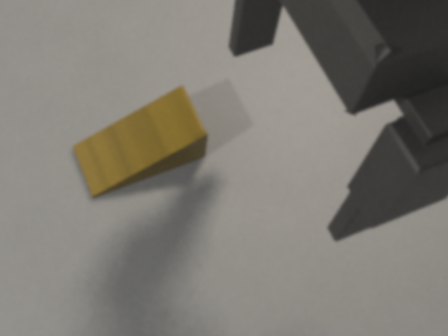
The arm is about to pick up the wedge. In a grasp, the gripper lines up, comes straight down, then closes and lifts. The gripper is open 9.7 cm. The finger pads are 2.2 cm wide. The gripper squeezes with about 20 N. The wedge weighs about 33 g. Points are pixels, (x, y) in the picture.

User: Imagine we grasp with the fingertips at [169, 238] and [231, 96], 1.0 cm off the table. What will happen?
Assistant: It slips out as the fingers close.
